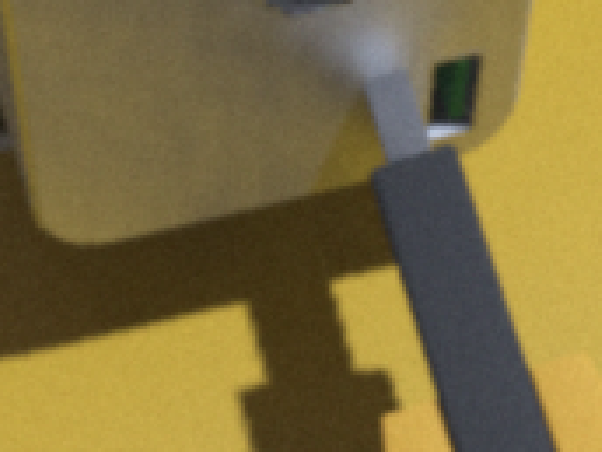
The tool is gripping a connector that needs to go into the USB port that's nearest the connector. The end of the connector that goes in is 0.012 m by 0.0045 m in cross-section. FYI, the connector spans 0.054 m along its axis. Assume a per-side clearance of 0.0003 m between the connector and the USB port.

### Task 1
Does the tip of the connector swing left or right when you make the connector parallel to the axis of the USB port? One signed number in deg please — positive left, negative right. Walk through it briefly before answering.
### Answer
Tip at (393, 107)
30 mm back along its center line: (472, 356)
If it were straight, that would be at (483, 355)
The difference has a component of 10.3 px left
At about 10.36 px/mm, that's 10.3 / 10.36 = 1.0 mm
Its rear end leans asin(1.0 / 30) = 2° that way, so its tip points right
=> 2
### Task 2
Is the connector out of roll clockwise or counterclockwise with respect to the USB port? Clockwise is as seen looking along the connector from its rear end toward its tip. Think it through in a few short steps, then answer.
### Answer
Across its tip, its midline runs from (372, 114) to (414, 100)
Matched to the USB port, that would run from (372, 111) to (415, 102)
So it's rolled about 12° counterclockwise
=> counterclockwise
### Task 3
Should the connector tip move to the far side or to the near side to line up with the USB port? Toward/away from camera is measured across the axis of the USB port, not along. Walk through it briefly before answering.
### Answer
Tip at (393, 107), USB port at (453, 96)
Gap along the axis ≈ 0.3 mm
Pushed straight in, it lands at (392, 104)
Its miss has a component of 15.4 px to the near side
Scale that way ≈ 5.58 px/mm
Offset = 15.4 / 5.58 = 2.8 mm
=> far side
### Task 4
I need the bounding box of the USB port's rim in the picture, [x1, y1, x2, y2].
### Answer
[426, 51, 482, 139]
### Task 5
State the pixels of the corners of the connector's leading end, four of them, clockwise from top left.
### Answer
(362, 80), (405, 65), (423, 132), (382, 146)
